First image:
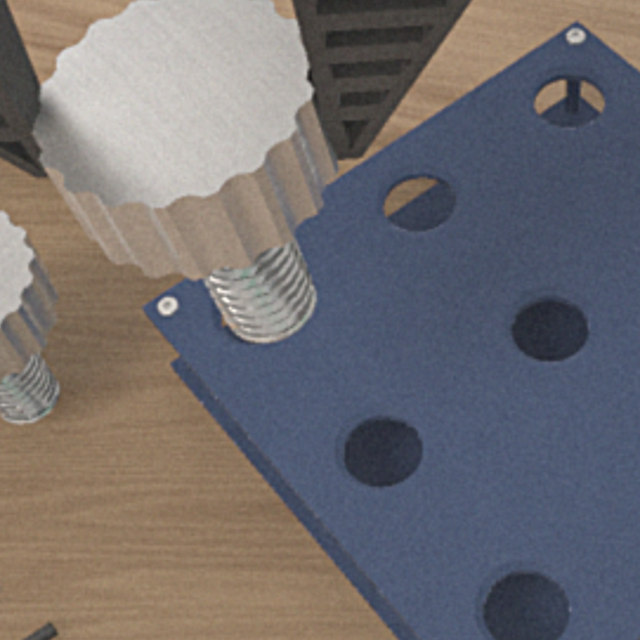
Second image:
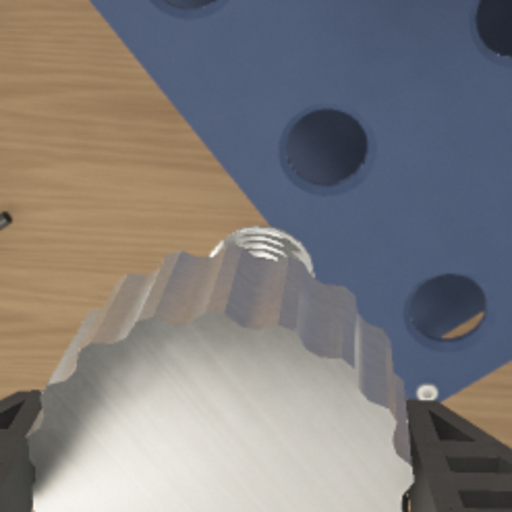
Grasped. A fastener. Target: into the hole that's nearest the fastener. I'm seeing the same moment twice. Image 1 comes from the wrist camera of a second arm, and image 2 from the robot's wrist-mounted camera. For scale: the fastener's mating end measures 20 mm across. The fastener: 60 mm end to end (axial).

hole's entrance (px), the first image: [381, 447]
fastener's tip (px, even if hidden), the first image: [271, 304]
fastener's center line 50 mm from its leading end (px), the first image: [192, 135]
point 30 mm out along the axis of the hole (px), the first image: [367, 387]
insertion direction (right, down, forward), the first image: [0.07, 0.44, 0.89]
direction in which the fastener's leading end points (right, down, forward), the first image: [0.15, 0.45, 0.88]
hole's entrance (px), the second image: [327, 150]
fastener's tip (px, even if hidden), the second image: [261, 273]
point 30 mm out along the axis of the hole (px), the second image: [334, 194]
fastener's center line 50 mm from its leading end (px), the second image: [226, 437]
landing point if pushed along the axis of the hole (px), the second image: [265, 154]
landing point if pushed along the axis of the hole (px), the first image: [321, 454]

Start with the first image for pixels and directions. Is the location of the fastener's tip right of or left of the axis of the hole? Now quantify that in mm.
left, 15.3 mm

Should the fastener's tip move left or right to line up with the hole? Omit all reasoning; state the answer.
right

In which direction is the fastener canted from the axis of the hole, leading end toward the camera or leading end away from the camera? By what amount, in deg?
toward, 2°

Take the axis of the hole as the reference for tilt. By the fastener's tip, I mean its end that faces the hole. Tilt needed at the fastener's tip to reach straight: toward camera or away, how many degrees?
Away, 2°

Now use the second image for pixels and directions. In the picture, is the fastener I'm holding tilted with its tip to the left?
No
